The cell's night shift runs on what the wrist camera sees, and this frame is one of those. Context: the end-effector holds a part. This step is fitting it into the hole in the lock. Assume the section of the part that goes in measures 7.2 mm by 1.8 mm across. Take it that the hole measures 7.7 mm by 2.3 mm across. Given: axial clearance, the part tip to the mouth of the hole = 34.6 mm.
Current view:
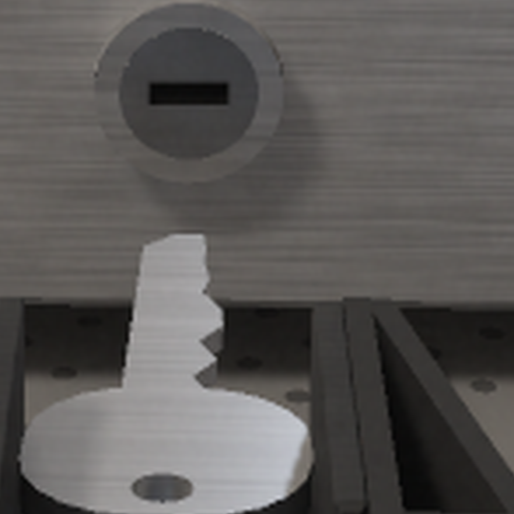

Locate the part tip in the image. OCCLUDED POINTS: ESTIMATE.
(189, 244)
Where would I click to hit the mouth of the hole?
(188, 93)
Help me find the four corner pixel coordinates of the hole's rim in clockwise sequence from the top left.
(148, 81), (229, 82), (229, 105), (148, 104)
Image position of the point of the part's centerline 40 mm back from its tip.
(166, 465)
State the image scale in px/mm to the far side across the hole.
10.0
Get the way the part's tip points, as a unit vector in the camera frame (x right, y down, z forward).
[0.03, -0.15, 0.99]
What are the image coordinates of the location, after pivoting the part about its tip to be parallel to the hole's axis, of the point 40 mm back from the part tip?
(191, 498)
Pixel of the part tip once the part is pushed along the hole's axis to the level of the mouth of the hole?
(189, 91)
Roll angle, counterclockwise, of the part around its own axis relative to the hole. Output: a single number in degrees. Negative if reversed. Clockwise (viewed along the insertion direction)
0.0
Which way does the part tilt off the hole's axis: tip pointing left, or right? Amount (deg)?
Right, 2.3°
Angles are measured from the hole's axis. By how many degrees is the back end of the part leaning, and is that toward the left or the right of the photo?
2.3°, toward the left.
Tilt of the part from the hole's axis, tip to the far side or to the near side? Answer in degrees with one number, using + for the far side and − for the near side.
3.3
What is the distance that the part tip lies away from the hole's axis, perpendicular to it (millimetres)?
0 mm
